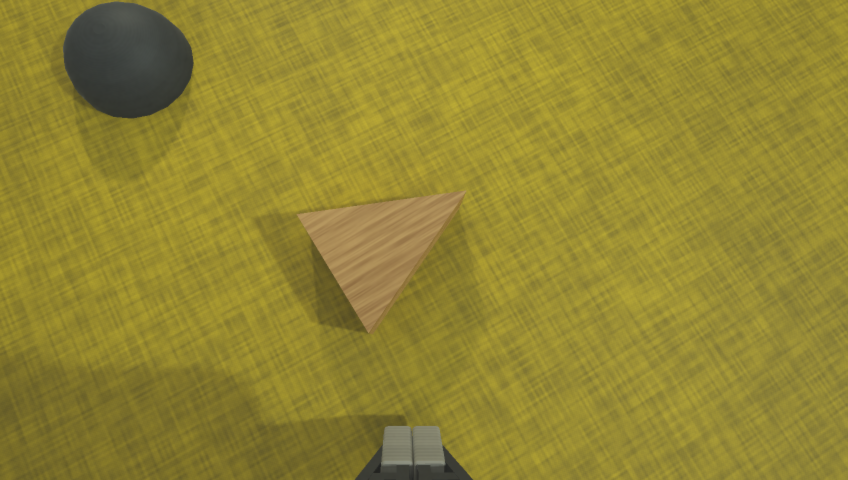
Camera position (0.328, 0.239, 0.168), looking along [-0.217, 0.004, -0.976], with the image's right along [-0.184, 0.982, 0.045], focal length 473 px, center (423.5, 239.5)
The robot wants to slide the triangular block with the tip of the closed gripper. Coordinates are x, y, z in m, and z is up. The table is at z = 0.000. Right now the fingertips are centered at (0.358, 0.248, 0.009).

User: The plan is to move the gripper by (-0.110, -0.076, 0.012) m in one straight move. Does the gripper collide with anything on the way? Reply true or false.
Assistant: true

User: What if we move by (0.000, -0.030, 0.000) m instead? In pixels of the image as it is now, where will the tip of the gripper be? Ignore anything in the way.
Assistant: (317, 429)
